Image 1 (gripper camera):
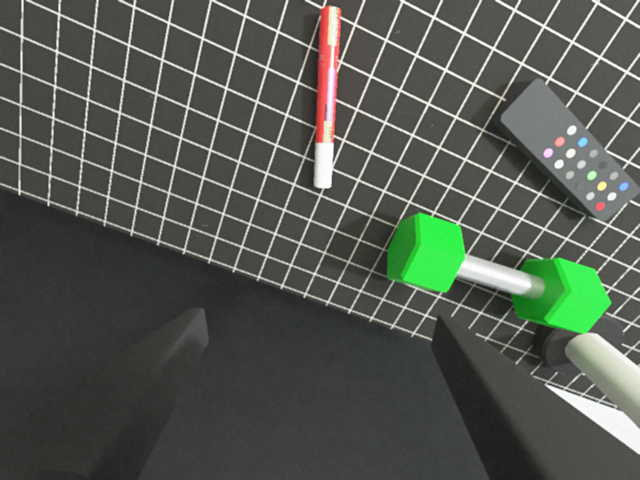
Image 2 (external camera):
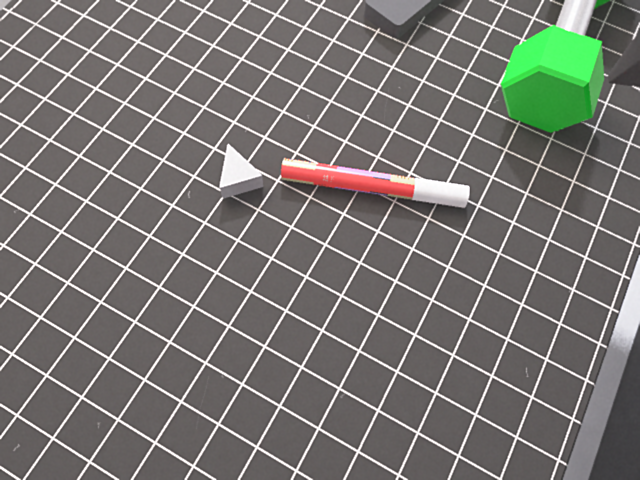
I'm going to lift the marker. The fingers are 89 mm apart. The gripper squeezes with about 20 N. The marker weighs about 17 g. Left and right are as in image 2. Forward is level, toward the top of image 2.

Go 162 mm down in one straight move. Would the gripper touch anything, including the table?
No
